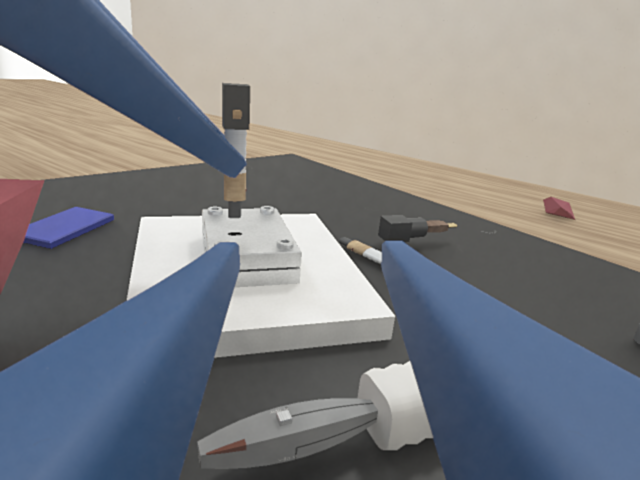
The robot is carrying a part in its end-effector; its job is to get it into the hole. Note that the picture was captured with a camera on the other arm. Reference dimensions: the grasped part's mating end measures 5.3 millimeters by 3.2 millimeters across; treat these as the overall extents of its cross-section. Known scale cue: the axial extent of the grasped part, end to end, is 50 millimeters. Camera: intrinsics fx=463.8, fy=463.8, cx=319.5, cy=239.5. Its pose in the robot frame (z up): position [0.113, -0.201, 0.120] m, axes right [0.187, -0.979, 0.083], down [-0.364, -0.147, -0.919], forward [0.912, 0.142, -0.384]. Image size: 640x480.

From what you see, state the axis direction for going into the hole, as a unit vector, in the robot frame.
[0.00, 0.00, -1.00]
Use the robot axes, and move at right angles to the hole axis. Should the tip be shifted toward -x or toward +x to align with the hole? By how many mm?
0.0 mm
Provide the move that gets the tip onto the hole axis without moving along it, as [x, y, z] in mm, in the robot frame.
[0.0, -0.3, 0.0]
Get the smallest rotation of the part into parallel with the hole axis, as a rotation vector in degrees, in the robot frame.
[0, 0, 0]
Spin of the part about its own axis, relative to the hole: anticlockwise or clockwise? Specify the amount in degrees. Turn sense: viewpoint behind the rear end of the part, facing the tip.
Can't tell exactly from this view: somewhere between 7° clockwise and 28° anticlockwise. I'd look again from closer, or from another side.
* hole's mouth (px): x=235, y=233
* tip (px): x=234, y=217
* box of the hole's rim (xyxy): [227, 231, 242, 235]
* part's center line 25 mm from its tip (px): x=235, y=154
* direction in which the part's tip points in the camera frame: [-0.08, 0.92, 0.38]
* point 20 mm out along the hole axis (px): x=235, y=185
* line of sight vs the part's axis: 70°
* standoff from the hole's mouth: 7.1 mm
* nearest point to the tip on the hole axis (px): x=235, y=217
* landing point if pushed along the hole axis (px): x=234, y=233
